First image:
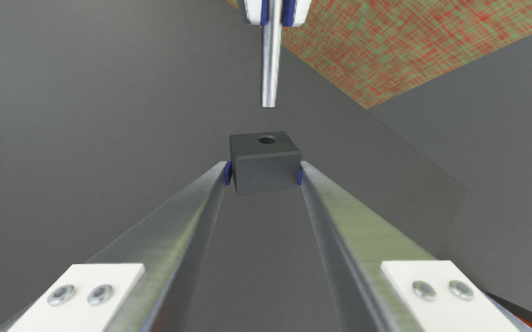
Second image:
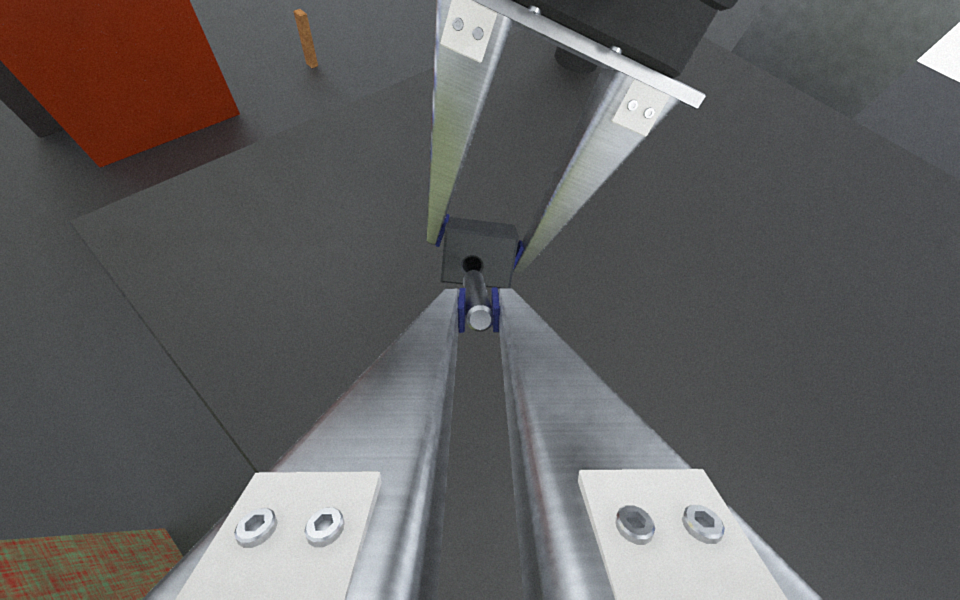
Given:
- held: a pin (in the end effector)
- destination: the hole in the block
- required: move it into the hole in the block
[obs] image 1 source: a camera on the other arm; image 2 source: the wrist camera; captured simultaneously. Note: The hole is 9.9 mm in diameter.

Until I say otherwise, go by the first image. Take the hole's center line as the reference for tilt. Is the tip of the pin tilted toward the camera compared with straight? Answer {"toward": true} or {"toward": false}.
{"toward": false}

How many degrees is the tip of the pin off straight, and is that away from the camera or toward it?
8.1°, away from the camera

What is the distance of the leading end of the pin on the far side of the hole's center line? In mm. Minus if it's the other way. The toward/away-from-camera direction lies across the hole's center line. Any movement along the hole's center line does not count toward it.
-1
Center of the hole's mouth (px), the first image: (267, 139)
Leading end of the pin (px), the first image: (268, 105)
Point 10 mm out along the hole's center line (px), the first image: (267, 123)
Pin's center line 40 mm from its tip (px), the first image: (272, 15)
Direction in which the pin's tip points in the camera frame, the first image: [-0.04, 0.74, 0.67]
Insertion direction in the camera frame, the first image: [-0.04, 0.83, 0.55]
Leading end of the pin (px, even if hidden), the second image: (473, 279)
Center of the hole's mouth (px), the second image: (472, 266)
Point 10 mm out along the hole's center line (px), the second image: (471, 273)
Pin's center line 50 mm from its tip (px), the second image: (479, 316)
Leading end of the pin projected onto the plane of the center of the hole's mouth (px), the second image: (473, 264)
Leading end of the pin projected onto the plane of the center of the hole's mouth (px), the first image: (266, 140)

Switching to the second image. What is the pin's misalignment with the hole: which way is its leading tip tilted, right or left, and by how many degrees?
Left, 2.8 degrees

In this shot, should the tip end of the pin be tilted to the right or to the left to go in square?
It should be tilted to the right.

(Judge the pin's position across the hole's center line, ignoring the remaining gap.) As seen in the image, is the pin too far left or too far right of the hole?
Too far right

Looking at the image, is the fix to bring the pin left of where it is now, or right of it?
The fix is to bring it left.
